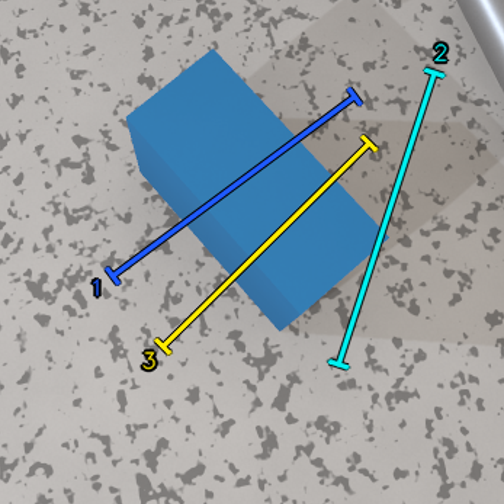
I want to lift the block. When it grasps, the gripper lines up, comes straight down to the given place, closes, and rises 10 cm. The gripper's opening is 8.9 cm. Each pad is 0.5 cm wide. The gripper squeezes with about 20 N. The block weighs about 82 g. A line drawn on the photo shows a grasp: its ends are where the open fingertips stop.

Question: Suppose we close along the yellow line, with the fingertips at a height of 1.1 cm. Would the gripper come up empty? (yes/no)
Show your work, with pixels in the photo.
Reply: Open fingertips: (162, 346) and (369, 143)
Way in: clear.
The fingers overlap it by 3.4 cm from their tips.
Width at the pads: 3.0 cm
Once gripped, the pads press on it about 5° from head-on.
Weight: about 82 g
Center of mass: (248, 200), 1.2 cm horizontally from the middle of where it's gripped
The pads can hold that.
Answer: no
